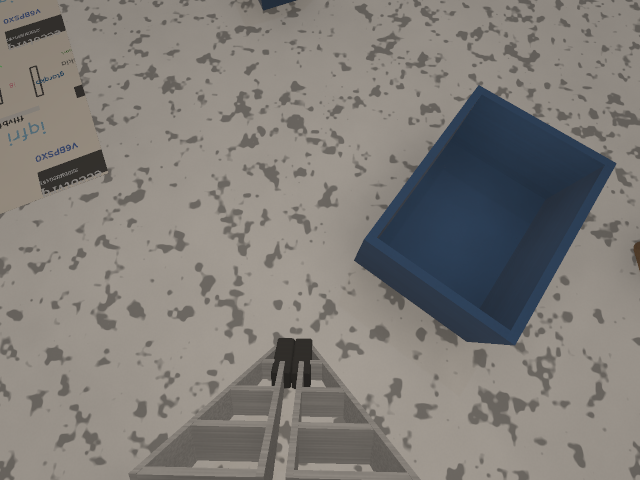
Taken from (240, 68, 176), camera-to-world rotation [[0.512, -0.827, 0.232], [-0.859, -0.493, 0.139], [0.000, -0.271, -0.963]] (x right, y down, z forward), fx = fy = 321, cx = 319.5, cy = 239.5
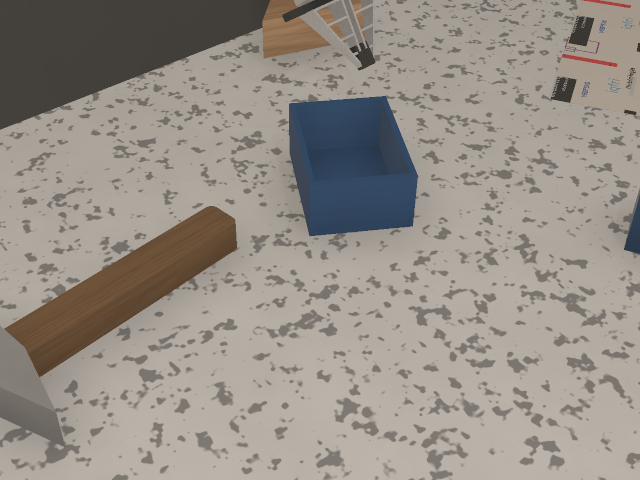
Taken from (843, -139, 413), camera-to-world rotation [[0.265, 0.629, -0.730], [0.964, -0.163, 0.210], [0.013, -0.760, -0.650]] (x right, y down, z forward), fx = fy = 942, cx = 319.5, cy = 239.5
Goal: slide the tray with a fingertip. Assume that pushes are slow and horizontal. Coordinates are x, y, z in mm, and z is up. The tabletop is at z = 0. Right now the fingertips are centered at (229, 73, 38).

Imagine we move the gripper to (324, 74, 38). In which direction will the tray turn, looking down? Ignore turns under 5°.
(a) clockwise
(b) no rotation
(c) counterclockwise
a

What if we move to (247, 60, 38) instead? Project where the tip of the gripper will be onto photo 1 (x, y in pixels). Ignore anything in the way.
(344, 324)
